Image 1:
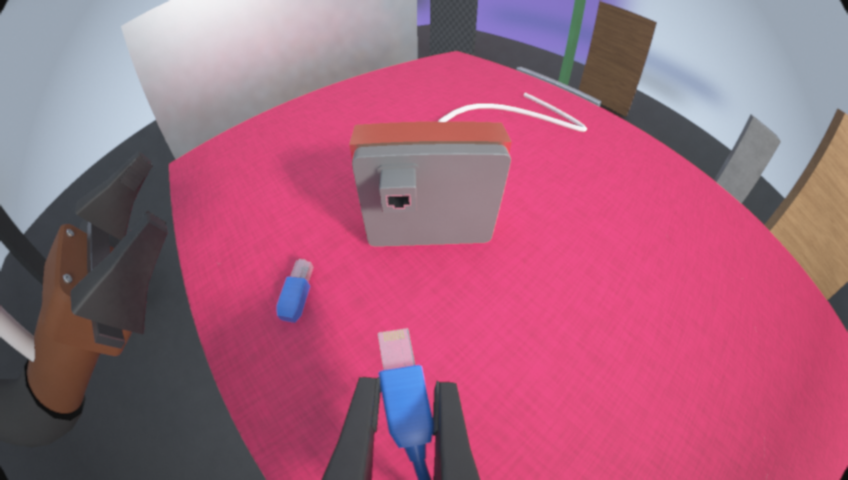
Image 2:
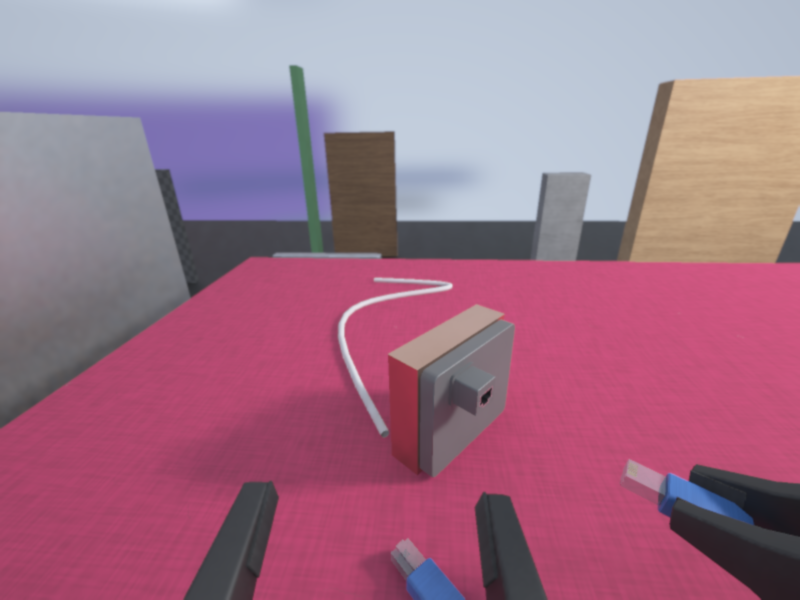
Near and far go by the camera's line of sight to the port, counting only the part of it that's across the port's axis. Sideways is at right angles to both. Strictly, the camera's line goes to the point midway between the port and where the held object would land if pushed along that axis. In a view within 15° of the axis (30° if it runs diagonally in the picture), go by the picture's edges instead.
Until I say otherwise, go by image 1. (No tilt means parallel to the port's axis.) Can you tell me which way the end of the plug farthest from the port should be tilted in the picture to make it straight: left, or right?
Left

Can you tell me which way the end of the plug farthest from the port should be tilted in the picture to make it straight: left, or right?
Left

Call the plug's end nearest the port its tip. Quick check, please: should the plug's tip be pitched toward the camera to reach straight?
No

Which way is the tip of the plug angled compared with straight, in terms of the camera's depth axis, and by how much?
Toward the camera, 5.6°

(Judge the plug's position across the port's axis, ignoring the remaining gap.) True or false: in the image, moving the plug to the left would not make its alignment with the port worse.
False

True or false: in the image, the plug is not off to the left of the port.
False

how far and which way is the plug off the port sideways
1.6 mm left
